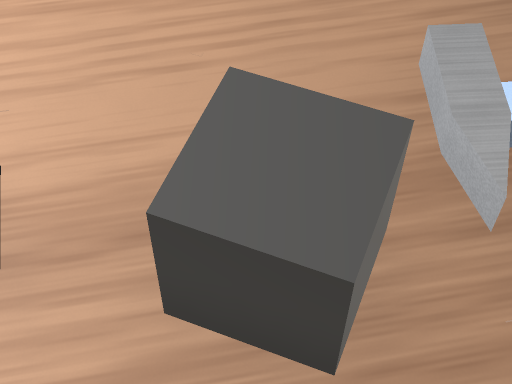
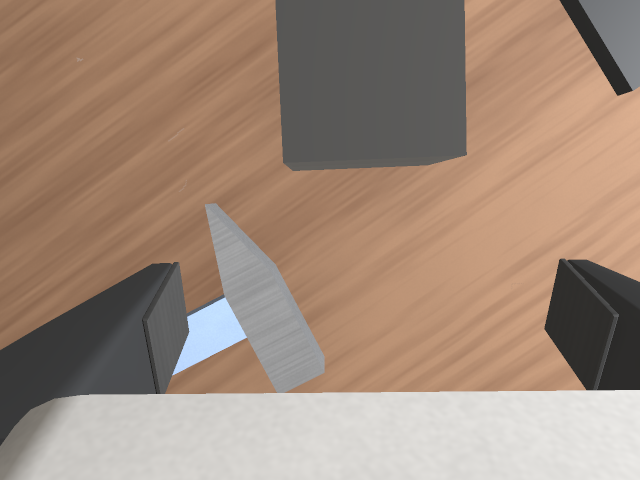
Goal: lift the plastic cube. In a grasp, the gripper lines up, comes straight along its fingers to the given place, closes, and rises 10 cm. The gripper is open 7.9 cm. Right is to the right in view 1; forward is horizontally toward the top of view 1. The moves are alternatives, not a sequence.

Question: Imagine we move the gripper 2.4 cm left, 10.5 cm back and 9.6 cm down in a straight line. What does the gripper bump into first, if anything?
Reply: The plastic cube

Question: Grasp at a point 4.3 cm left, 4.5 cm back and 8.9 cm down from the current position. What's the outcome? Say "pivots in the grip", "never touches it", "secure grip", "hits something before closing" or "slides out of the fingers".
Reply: hits something before closing

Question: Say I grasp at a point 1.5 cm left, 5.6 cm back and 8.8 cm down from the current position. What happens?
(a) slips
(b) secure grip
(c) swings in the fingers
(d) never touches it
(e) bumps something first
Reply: e

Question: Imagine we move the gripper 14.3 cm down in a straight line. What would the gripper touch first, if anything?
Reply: The hammer

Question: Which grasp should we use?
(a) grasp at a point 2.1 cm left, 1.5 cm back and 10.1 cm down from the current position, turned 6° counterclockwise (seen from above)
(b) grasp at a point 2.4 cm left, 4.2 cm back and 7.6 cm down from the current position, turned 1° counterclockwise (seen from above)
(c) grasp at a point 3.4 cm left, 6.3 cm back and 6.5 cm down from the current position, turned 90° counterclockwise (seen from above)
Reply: (b)
